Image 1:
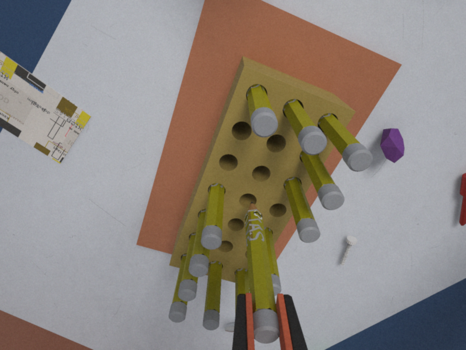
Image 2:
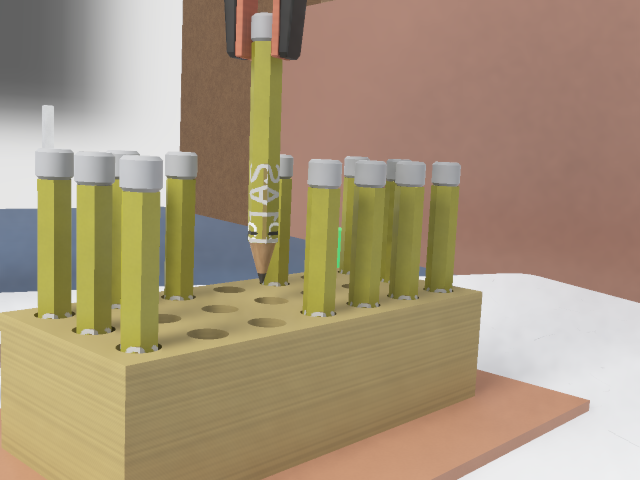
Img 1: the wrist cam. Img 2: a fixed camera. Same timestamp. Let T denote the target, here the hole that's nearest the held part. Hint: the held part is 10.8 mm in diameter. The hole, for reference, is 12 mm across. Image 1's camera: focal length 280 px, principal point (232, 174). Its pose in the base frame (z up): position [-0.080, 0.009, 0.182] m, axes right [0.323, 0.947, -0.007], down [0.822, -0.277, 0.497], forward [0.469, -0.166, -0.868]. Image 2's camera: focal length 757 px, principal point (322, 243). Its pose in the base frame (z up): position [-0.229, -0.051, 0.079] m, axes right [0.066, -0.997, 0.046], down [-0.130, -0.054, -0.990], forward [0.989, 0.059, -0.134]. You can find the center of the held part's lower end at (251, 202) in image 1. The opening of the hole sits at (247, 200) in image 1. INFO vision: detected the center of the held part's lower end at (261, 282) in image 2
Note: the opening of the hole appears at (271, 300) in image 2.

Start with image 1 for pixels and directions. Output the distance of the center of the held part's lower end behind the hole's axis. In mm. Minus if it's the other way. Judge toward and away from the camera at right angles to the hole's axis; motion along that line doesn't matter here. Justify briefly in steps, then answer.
Image 1: leading end at (251, 202), hole at (247, 200)
Image 2: leading end at (261, 282), hole at (271, 300)
Let g be the gap along the axis, d the offset away from image 1's camera, and s the offset to the right in image 1
s ≈ 2.6 mm
In image 1 it looks 1.2 mm out along the axis: 0.58 g + 0.82 d - 0.01 s = 1.2
In image 2 it looks 6.0 mm out along the axis: 0.98 g + 0.2 d + 0.07 s = 6.0
Solving: g = 6.6 mm, d = -3.2 mm
Final answer: -3.2
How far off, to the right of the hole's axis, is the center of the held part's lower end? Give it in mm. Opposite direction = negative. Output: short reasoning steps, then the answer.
Leading end at (251, 202), hole at (247, 200)
Gap along the axis ≈ 6.6 mm
Pushed straight in, it lands at (251, 196)
Its miss has a component of 3.8 px to the right
Scale that way ≈ 1.46 px/mm
Offset = 3.8 / 1.46 = 2.6 mm
Final answer: +2.6
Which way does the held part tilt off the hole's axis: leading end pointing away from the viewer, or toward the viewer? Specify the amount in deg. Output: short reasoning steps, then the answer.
If it were straight, the held part would be seen about 36° from end-on
It's seen about 35° from end-on
Its back end leans 36 - 35 = 1° toward the viewer, so its leading end points away from the viewer
Final answer: Away, 1 deg
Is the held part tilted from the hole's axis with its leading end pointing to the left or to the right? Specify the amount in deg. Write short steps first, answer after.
Leading end at (251, 202)
50 mm back along its center line: (258, 259)
If it were straight, that would be at (256, 259)
The difference has a component of 1.1 px to the right
At about 1.98 px/mm, that's 1.1 / 1.98 = 0.6 mm
Its back end leans asin(0.6 / 50) = 1° that way, so its leading end points to the left
Final answer: Left, 1 deg
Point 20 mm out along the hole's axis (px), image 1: (249, 219)
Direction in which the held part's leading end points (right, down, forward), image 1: [0.00, -0.49, 0.87]
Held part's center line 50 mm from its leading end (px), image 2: (265, 136)
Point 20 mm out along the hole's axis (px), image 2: (273, 243)
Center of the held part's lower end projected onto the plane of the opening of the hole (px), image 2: (261, 301)
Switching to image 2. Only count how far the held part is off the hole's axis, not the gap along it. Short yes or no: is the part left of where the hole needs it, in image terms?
Yes
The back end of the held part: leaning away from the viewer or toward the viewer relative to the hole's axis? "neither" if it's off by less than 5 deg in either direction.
neither
